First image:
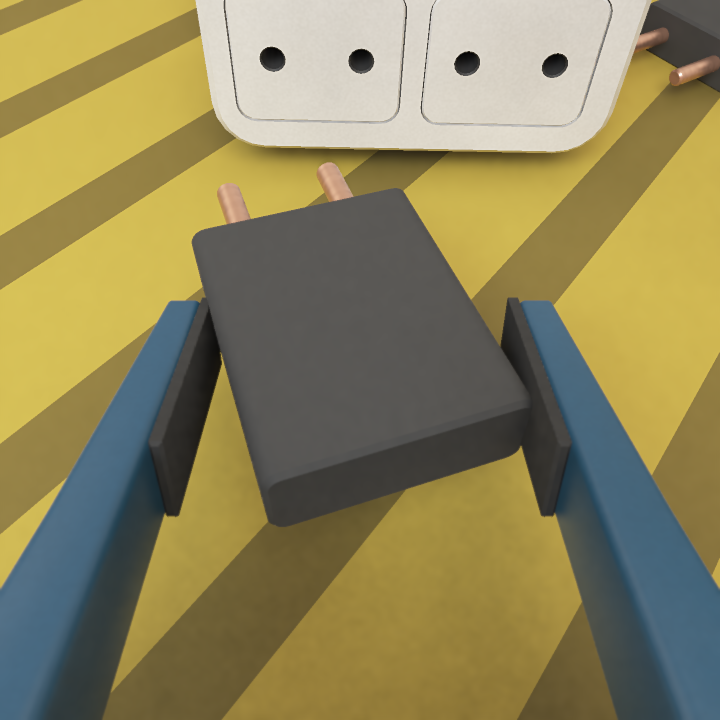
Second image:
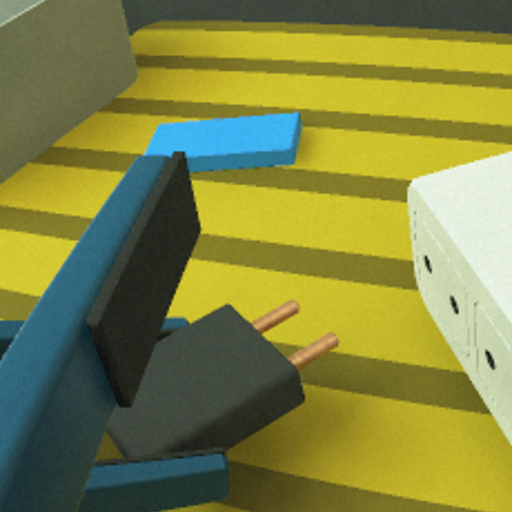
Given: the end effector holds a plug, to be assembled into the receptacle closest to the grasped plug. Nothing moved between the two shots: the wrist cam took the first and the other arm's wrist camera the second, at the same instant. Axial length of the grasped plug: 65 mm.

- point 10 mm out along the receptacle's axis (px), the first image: [315, 85]

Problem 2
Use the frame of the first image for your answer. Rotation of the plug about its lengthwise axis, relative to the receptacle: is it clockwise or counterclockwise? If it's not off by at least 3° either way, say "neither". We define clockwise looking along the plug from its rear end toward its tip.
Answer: neither
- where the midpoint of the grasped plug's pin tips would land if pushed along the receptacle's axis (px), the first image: [290, 80]
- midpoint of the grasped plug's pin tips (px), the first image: [278, 181]
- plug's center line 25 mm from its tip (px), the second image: [240, 365]
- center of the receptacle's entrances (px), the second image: [440, 284]
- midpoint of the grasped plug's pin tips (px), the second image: [315, 321]

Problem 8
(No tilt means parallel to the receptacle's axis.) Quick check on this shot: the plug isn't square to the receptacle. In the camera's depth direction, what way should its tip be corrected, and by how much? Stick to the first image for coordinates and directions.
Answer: Toward the camera, 4°

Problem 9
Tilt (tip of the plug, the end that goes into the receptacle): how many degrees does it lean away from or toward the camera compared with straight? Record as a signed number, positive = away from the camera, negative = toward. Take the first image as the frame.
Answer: 4°
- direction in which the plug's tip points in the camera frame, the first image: [-0.33, -0.74, 0.59]
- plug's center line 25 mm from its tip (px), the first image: [316, 268]
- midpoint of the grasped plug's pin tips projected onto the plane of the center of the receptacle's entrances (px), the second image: [433, 283]
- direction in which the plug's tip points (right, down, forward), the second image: [0.73, -0.43, 0.53]
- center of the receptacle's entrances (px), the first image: [317, 60]

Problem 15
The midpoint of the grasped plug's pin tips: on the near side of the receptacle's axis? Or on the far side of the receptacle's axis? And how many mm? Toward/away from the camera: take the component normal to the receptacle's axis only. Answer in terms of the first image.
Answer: 5.5 mm to the far side

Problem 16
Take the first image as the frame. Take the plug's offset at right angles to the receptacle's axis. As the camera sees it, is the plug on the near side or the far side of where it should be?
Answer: the far side
